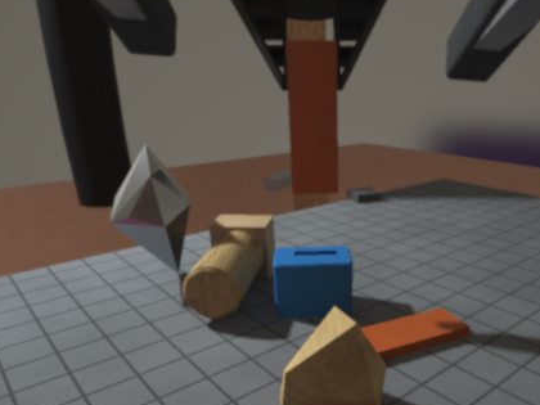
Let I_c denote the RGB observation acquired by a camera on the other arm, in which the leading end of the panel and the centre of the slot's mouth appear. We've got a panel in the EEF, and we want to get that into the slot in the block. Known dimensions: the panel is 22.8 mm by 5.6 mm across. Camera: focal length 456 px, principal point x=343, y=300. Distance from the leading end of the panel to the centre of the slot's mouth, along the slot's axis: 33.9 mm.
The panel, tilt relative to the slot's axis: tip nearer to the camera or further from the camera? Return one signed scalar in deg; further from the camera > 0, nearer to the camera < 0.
-7.0

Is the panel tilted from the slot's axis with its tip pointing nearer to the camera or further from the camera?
nearer

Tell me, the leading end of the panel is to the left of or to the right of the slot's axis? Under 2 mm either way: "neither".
neither

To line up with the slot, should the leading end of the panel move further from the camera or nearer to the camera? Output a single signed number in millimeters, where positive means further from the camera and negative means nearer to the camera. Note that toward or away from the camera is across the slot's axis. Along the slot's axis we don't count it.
5

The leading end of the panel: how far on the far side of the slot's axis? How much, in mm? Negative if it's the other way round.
-5
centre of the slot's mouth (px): x=315, y=253
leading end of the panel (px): x=315, y=193
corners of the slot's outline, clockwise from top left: x=294, y=251, x=336, y=250, x=337, y=254, x=294, y=255
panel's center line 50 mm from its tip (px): x=312, y=83
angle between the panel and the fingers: 24.1°
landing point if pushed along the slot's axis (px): x=317, y=256
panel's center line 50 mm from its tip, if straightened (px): x=312, y=82
